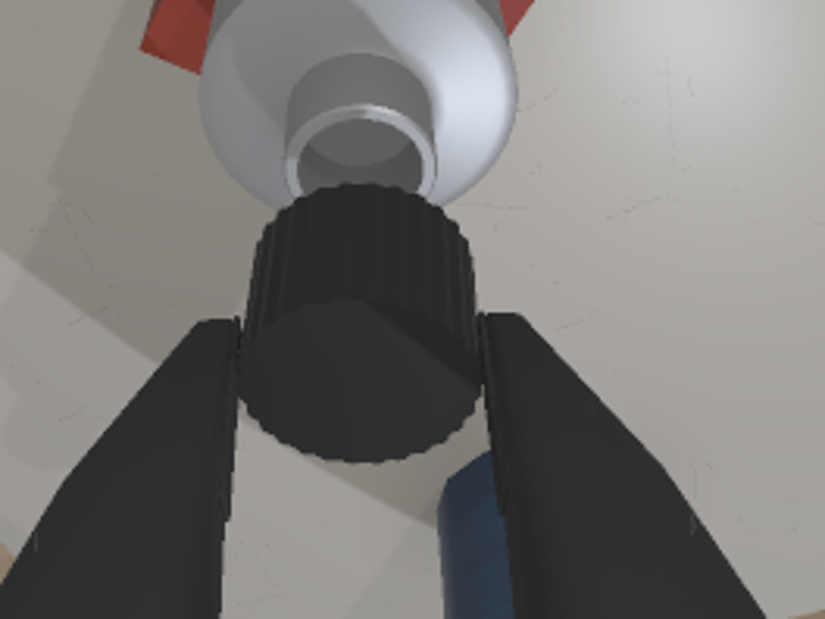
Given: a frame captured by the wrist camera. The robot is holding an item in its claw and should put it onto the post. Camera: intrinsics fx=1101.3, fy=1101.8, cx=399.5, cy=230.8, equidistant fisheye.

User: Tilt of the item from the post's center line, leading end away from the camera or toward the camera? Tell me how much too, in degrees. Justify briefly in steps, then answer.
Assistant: If it were straight, the item would be seen about 42° from end-on
It's seen about 42° from end-on
Its rear end leans 42 - 42 = 0°
Answer: 0 degrees
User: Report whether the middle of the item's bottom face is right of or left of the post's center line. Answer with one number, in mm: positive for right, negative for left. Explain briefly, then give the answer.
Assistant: Leading end at (363, 270), post at (360, 171)
Gap along the axis ≈ 26.2 mm
Pushed straight on, it lands at (360, 162)
Its miss has a component of 0.3 px right
Scale that way ≈ 6.16 px/mm
Offset = 0.3 / 6.16 = 0.0 mm
Answer: 0.0
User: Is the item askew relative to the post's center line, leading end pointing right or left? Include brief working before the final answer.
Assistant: Leading end at (363, 270)
20 mm back along its center line: (359, 372)
If it were straight, that would be at (366, 372)
The difference has a component of 7.1 px left
At about 7.69 px/mm, that's 7.1 / 7.69 = 0.9 mm
Its rear end leans asin(0.9 / 20) = 3° that way, so its leading end points right
Answer: right
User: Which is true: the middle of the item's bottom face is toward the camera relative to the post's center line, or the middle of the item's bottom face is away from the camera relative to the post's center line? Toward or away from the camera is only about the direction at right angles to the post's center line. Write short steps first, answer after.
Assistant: Leading end at (363, 270), post at (360, 171)
Gap along the axis ≈ 26.2 mm
Pushed straight on, it lands at (360, 162)
Its miss has a component of 9.3 px toward the camera
Scale that way ≈ 4.96 px/mm
Offset = 9.3 / 4.96 = 1.9 mm
Answer: toward
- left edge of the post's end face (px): (286, 173)
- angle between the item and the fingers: 3 degrees
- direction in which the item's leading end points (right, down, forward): [0.00, -0.64, 0.77]
